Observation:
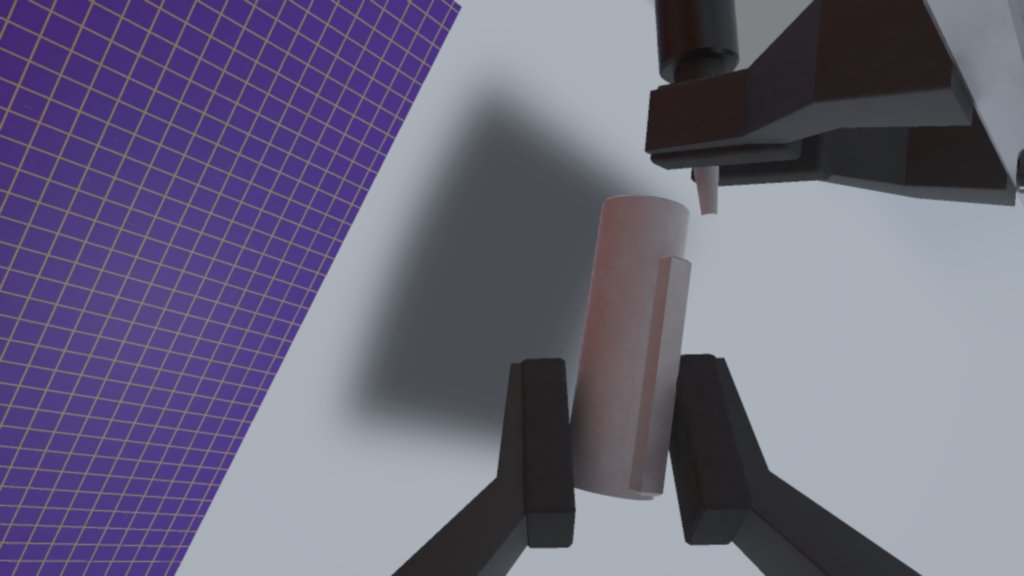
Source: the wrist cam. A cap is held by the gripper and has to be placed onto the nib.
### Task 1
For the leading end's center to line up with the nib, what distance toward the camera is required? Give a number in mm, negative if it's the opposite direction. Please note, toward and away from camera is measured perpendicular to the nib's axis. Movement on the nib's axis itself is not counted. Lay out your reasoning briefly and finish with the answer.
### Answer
Leading end at (645, 208), nib at (709, 215)
Gap along the axis ≈ 1.4 mm
Pushed straight on, it lands at (645, 199)
Its miss has a component of 21.7 px toward the camera
Scale that way ≈ 1.5 px/mm
Offset = 21.7 / 1.5 = 14.5 mm
So: -14.5

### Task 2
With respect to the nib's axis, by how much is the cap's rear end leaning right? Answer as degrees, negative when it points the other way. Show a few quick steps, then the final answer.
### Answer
Leading end at (645, 208)
30 mm back along its center line: (620, 394)
If it were straight, that would be at (656, 397)
The difference has a component of 35.8 px left
At about 6.59 px/mm, that's 35.8 / 6.59 = 5.4 mm
Its rear end leans asin(5.4 / 30) = 10° that way, so its leading end points right
So: -10

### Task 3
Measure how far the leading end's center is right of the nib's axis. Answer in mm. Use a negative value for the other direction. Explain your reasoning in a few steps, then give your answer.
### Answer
Leading end at (645, 208), nib at (709, 215)
Gap along the axis ≈ 1.4 mm
Pushed straight on, it lands at (645, 199)
Its miss has a component of 62.8 px left
Scale that way ≈ 6.1 px/mm
Offset = 62.8 / 6.1 = 10.3 mm
So: -10.3

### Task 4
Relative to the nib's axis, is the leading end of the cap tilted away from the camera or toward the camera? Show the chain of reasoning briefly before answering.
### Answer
If it were straight, the cap would be seen about 75° from end-on
It's seen about 73° from end-on
Its rear end leans 75 - 73 = 2° toward the camera, so its leading end points away from the camera
So: Away

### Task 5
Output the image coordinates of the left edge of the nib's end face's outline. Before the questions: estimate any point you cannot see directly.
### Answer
(701, 216)

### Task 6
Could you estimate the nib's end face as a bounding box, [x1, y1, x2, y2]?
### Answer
[701, 213, 717, 217]

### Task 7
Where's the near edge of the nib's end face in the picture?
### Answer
(709, 213)

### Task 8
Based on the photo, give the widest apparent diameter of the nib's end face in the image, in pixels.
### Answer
16 px

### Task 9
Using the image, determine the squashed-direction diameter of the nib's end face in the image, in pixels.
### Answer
4 px

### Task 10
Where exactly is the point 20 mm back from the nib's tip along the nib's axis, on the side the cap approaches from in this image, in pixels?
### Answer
(717, 327)
